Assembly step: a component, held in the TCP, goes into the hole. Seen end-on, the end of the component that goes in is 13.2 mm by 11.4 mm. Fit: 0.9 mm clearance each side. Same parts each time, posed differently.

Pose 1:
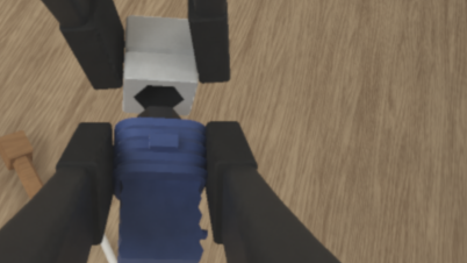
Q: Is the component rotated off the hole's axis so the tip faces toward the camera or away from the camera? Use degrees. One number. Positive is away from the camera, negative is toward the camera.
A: 0.0

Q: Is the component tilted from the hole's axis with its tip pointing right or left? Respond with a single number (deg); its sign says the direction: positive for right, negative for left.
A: 0.0

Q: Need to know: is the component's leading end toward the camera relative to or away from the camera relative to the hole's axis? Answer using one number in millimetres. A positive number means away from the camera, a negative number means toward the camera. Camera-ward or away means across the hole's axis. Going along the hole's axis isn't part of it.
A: 0.1
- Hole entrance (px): x=158, y=98
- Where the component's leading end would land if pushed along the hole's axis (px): x=159, y=98

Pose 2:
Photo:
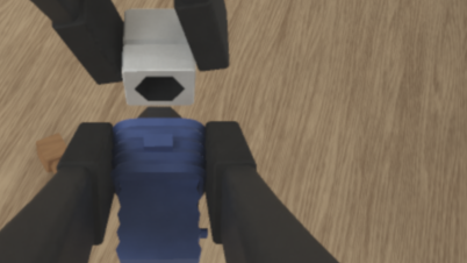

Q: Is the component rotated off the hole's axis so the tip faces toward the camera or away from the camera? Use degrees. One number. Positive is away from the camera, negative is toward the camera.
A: 0.0

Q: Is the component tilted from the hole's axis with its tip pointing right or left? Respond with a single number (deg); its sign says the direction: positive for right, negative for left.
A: 0.0

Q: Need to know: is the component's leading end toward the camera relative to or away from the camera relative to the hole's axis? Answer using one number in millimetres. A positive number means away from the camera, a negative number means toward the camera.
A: 0.0
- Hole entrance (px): x=159, y=89
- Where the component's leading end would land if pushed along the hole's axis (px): x=159, y=89

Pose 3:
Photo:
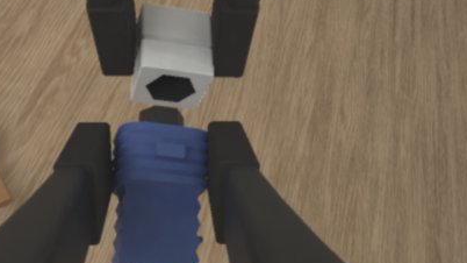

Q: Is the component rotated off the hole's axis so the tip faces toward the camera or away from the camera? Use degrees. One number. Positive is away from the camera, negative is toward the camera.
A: -9.0

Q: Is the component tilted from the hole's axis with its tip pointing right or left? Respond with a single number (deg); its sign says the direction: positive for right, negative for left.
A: 3.0

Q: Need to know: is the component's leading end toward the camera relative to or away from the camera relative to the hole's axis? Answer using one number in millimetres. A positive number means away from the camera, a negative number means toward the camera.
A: 1.3
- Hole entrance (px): x=170, y=89
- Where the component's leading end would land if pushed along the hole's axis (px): x=161, y=91

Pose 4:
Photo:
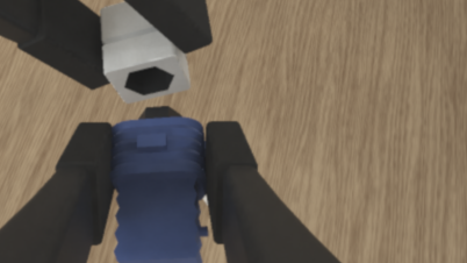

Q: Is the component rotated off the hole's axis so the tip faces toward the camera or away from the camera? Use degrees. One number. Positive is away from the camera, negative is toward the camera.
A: 1.7

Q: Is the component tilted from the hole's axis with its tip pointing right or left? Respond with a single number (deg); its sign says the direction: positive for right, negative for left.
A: 5.5

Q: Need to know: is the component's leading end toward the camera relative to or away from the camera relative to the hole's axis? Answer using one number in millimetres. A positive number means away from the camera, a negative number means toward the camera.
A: 5.6
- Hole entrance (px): x=149, y=81
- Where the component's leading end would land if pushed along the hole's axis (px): x=157, y=91
